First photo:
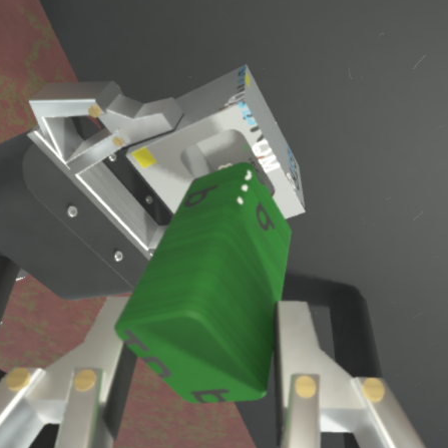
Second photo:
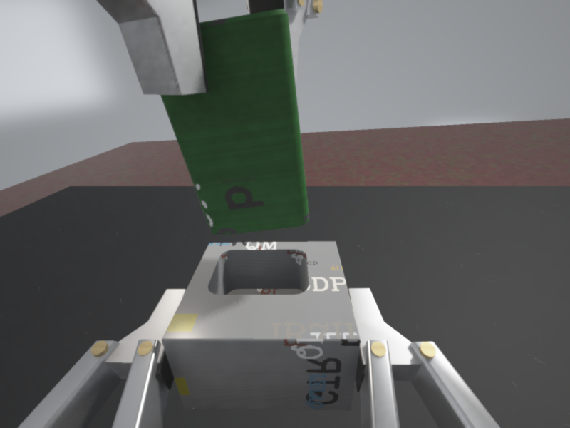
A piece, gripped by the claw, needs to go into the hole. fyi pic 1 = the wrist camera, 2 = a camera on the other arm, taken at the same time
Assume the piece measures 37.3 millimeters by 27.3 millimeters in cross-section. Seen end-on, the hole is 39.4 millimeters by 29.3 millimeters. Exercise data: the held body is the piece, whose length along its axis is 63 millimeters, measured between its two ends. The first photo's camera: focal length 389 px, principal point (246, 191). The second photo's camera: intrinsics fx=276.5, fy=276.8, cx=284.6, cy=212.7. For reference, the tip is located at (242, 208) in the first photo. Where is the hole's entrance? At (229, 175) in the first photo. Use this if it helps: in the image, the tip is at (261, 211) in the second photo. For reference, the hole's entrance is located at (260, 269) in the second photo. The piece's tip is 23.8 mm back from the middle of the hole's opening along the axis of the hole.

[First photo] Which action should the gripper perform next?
Swing the piece's back end 10° right, pivoting on its tip. Move the piece 0.006 m left and 0.002 m away from the camera. Then push it straight in.
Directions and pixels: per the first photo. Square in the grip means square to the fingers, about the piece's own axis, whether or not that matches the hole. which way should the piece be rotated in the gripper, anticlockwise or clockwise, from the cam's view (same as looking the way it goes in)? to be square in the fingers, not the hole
clockwise
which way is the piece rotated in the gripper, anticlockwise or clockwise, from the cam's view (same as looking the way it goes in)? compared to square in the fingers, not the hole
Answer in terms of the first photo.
anticlockwise
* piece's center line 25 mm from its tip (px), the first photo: (226, 255)
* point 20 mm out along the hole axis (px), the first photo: (226, 205)
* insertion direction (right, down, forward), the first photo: [0.02, -0.62, 0.78]
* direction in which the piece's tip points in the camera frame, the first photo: [0.19, -0.59, 0.79]
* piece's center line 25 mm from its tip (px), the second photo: (248, 153)
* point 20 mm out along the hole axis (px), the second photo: (257, 228)
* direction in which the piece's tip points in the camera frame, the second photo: [0.13, 0.81, 0.57]
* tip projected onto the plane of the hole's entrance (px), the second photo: (264, 259)
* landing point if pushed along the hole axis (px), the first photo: (243, 171)
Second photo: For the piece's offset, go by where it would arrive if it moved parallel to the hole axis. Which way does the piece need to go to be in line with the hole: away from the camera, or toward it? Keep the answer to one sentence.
It needs to go toward the camera.
